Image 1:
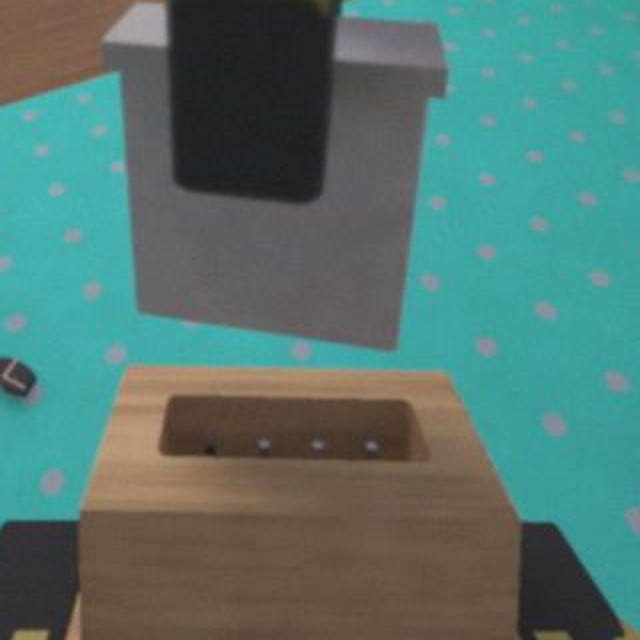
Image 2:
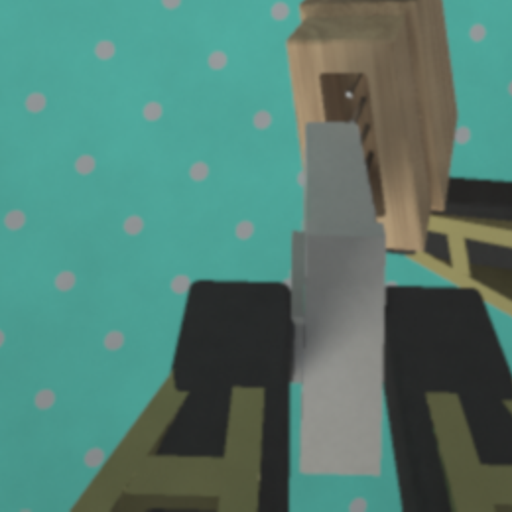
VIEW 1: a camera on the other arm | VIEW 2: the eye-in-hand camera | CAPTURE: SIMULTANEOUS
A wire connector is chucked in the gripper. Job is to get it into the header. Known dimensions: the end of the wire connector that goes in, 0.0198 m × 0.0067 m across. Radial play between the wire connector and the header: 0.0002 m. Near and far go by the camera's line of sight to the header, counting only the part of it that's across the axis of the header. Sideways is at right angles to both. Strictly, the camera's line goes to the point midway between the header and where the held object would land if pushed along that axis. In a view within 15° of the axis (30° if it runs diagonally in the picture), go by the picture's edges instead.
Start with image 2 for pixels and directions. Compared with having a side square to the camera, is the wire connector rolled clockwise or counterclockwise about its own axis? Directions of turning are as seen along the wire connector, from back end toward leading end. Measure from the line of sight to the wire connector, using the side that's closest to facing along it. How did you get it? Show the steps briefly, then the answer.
Across its leading end, its midline runs from (303,199) to (356,200)
Square to the camera, that would run from (303,202) to (356,197)
So it's rolled about 7° clockwise
Answer: Clockwise
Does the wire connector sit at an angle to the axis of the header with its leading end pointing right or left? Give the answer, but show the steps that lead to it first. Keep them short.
Leading end at (329,199)
20 mm back along its center line: (340,327)
If it were straight, that would be at (275,327)
The difference has a component of 61.8 px right
At about 11.2 px/mm, that's 61.8 / 11.2 = 5.5 mm
Its back end leans asin(5.5 / 20) = 16° that way, so its leading end points left
Answer: Left
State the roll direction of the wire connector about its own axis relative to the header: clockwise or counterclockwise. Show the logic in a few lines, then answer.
Across its leading end, its midline runs from (303,199) to (356,200)
Matched to the header, that would run from (303,203) to (355,196)
So it's rolled about 9° clockwise
Answer: Clockwise
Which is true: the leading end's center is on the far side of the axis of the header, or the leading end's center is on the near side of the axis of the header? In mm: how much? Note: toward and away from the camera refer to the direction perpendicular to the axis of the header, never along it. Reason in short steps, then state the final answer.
Image 2: leading end at (329,199), header at (352,144)
Image 1: leading end at (267,301), header at (291,425)
Let g be the gap along the axis, d the offset away from image 2's camera, and s the offset to the right in image 2
s ≈ 0.2 mm
In image 2 it looks 6.9 mm out along the axis: 0.53 g + 0.85 d = 6.9
In image 1 it looks 8.2 mm out along the axis: 0.82 g + 0.25 d - 0.52 s = 8.2
Solving: g = 9.4 mm, d = 2.2 mm
Answer: 2.2 mm to the far side
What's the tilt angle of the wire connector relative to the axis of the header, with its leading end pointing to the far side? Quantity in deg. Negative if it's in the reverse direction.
9
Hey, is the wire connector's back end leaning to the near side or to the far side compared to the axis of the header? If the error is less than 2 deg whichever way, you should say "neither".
Near side
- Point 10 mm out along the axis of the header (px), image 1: (293,301)
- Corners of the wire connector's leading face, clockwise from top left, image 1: (159,255), (394,286), (397,356), (133,315)
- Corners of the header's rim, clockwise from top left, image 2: (318,72), (367,72), (386,218), (337,214)
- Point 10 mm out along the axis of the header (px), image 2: (333,186)
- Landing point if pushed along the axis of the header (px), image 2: (347,157)
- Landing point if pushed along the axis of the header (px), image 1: (266,417)
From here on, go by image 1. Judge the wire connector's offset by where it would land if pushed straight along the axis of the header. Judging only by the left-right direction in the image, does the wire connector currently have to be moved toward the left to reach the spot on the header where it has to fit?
No
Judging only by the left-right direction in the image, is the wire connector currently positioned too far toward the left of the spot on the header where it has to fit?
Yes
